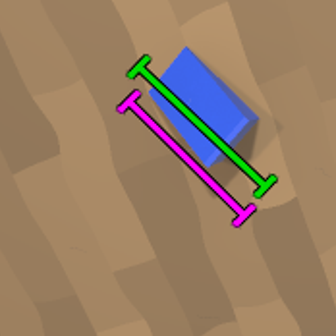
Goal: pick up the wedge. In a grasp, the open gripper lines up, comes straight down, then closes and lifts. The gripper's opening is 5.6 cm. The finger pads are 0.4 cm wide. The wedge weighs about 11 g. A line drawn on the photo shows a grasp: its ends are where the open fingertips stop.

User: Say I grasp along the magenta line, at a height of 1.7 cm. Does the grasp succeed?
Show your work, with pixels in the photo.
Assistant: Open fingertips: [128, 101] and [244, 215]
Way in: clear.
Between the pads: nothing. They close 0.3 cm to the side of it.
Answer: No.
